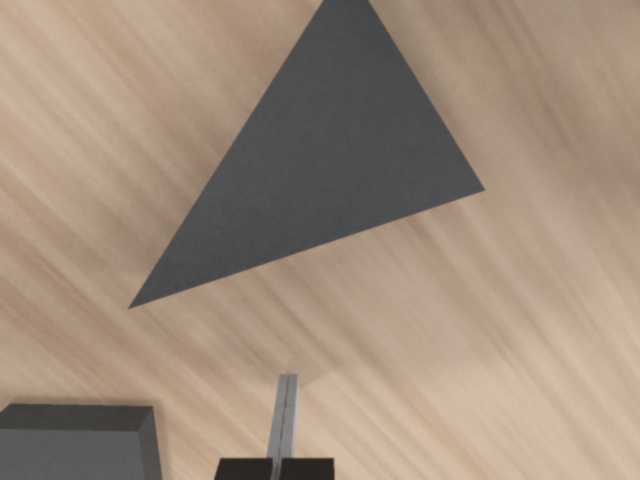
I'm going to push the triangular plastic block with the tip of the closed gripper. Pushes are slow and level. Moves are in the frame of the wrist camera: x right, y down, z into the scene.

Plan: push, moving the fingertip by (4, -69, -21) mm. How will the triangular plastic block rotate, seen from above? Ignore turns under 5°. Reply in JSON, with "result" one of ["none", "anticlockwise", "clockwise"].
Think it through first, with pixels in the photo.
The push goes from (289, 385) to (296, 180).
In the photo, it goes mostly up.
The center of mass is at (312, 166).
The push's line passes left of the center of mass.
Pushing up, left of the center of mass, turns it clockwise.
Answer: {"result": "clockwise"}
